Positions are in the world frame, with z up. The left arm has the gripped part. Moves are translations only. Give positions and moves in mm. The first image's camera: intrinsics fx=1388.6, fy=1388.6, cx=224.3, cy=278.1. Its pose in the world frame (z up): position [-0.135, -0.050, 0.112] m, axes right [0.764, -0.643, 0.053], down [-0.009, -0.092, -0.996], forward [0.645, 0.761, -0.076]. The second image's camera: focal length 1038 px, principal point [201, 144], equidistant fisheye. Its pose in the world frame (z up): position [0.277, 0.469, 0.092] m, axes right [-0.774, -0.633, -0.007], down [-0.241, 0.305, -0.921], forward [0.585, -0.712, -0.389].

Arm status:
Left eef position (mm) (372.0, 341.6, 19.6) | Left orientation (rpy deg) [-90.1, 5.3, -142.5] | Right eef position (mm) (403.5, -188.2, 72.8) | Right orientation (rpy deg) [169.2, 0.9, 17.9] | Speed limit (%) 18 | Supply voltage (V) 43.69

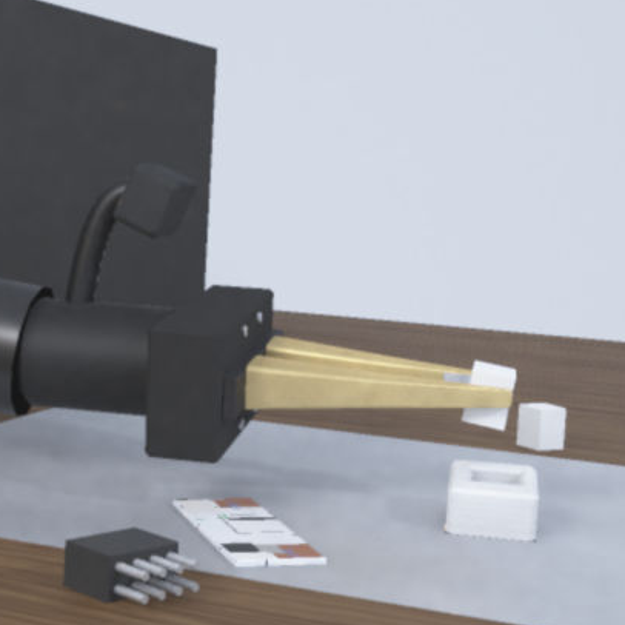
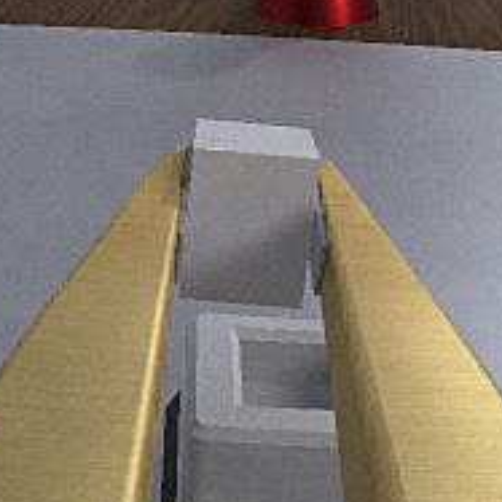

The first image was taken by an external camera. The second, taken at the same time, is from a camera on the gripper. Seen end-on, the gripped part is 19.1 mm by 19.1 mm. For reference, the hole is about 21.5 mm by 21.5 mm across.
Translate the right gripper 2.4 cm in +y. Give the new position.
(403.5, -164.2, 72.8)
